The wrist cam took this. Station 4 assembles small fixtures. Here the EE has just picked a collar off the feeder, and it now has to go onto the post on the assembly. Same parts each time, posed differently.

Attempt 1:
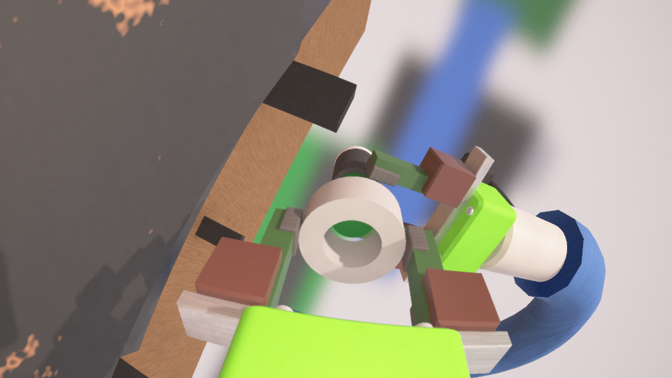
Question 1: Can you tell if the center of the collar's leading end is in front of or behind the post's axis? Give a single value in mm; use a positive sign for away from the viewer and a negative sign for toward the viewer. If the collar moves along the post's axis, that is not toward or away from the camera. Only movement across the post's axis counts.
-0.8
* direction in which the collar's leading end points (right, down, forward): [0.07, -0.46, 0.89]

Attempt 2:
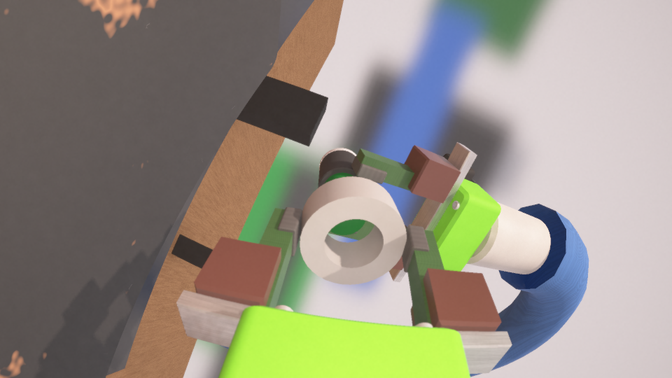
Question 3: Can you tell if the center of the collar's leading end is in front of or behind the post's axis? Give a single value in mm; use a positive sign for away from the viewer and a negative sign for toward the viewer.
0.5
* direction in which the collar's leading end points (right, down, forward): [-0.06, -0.42, 0.90]

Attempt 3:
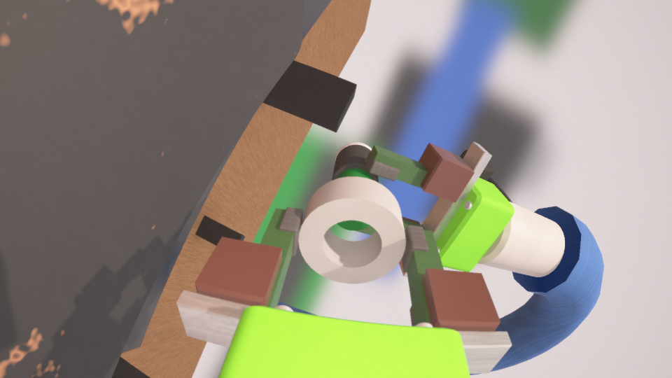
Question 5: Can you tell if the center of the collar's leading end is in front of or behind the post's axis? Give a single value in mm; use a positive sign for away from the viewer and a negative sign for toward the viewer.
0.0
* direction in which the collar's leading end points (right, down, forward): [0.07, -0.46, 0.89]

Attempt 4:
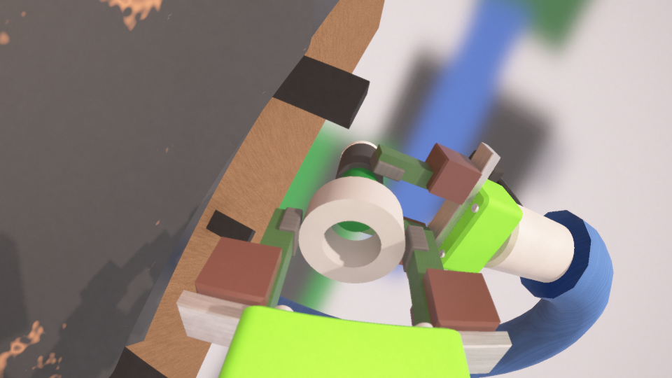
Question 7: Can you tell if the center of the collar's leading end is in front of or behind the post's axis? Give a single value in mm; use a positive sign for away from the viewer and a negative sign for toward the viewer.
1.4
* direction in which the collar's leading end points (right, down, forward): [0.12, -0.47, 0.87]

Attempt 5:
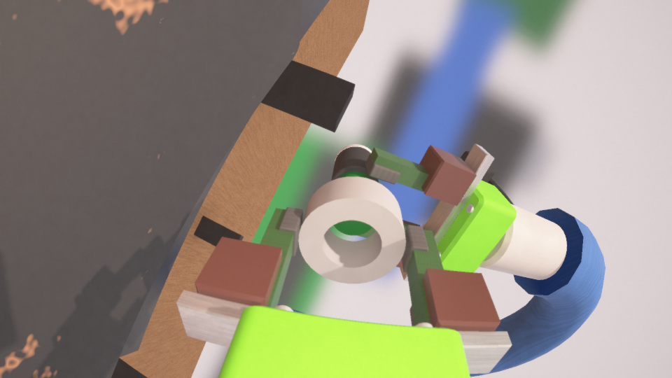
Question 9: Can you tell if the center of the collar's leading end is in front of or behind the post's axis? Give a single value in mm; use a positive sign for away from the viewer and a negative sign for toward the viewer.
0.1
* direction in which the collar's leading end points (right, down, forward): [0.07, -0.46, 0.89]

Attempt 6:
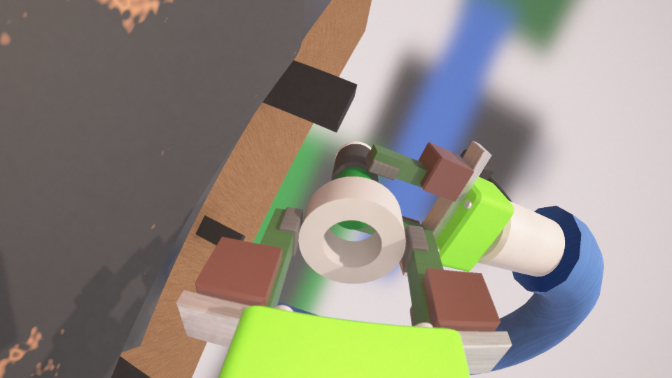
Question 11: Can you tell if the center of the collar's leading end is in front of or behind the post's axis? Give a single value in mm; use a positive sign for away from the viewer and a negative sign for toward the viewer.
0.5
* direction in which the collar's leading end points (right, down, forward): [0.08, -0.46, 0.89]

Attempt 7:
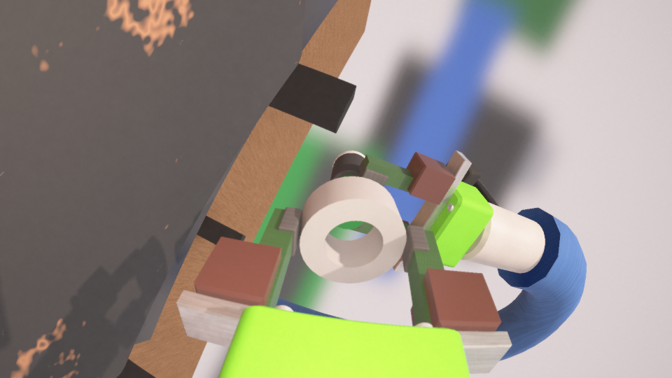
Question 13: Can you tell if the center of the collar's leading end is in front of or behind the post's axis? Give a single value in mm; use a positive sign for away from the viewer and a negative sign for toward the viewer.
-13.1
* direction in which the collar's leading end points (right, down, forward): [-0.05, -0.47, 0.88]

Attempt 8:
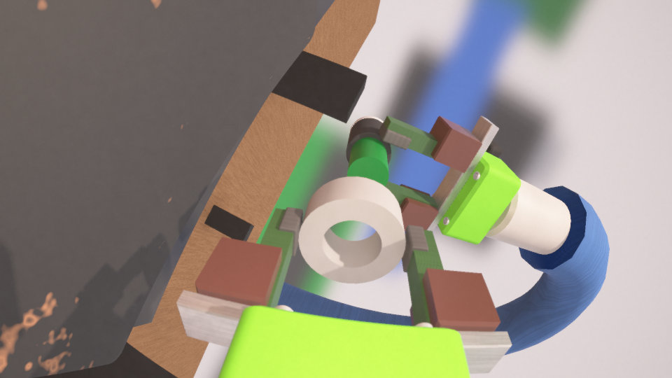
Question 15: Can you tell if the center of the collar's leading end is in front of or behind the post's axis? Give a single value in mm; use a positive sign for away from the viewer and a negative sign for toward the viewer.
11.2
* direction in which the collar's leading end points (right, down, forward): [0.08, -0.46, 0.88]
